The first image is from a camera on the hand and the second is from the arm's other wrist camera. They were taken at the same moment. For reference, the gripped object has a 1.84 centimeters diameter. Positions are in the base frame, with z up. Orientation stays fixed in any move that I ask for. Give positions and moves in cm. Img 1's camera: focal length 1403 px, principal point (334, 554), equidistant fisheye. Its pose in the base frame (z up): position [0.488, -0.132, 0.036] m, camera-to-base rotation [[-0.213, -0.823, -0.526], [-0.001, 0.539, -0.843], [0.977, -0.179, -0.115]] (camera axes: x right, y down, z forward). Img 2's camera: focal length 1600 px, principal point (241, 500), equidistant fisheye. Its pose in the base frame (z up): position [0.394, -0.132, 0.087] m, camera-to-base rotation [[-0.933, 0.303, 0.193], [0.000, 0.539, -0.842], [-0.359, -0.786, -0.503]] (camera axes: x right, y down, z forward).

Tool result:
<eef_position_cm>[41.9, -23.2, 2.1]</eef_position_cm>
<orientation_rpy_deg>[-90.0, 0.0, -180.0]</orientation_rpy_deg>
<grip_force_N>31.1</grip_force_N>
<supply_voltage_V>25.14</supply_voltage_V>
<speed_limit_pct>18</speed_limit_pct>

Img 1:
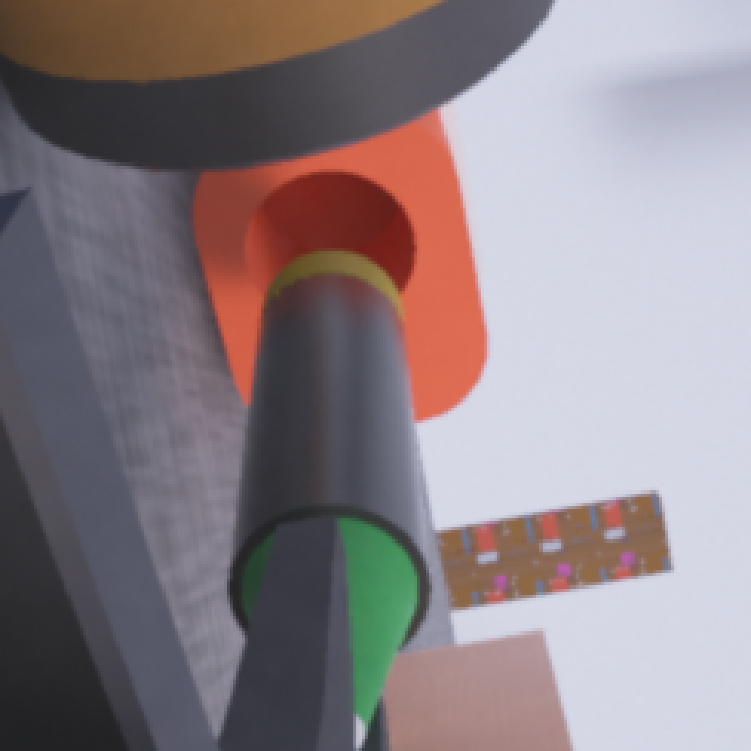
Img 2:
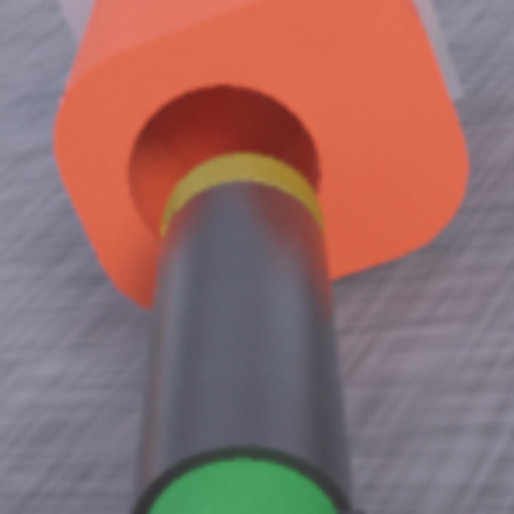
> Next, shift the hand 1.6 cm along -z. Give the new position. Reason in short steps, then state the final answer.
Now at [41.9, -23.2, 2.1]
Move by [0.0, 0.0, -1.6]
x: 41.9 + 0.0 = 41.9
y: -23.2 + 0.0 = -23.2
z: 2.1 - 1.6 = 0.5
So: [41.9, -23.2, 0.5]

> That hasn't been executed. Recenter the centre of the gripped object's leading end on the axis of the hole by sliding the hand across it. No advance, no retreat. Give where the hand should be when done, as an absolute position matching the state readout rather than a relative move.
[42.1, -23.2, 2.1]
